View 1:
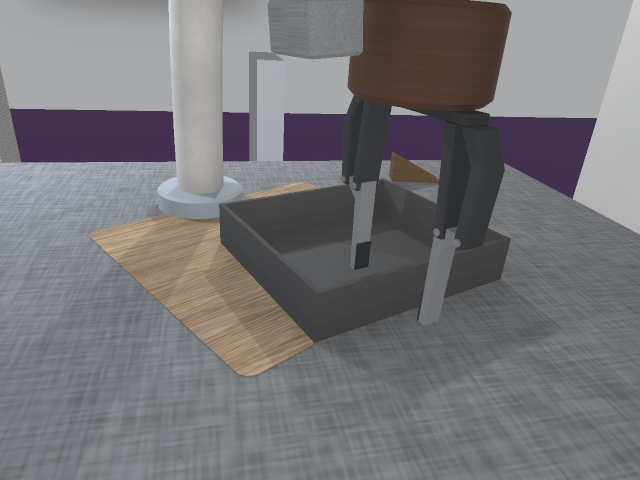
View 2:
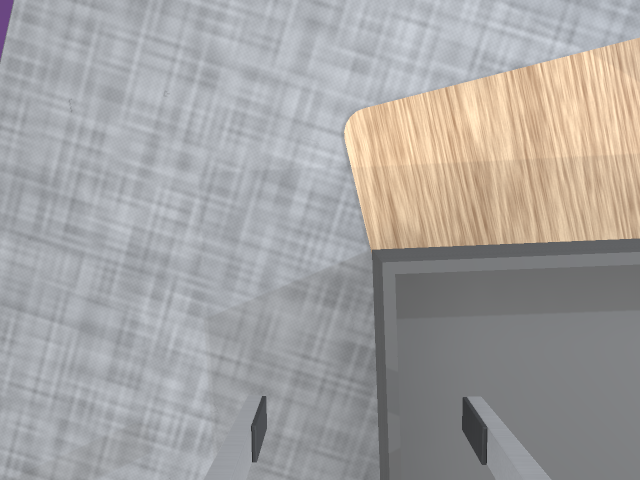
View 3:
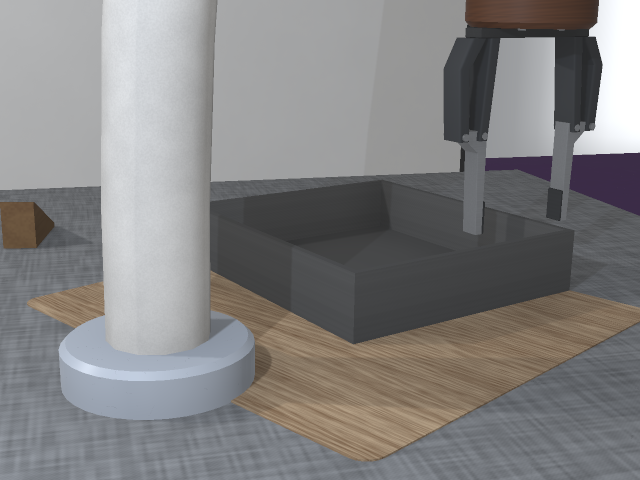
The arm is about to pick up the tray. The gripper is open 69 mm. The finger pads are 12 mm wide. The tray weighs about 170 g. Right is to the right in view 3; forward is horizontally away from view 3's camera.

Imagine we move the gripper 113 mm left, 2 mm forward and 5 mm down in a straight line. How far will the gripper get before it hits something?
About 52 mm
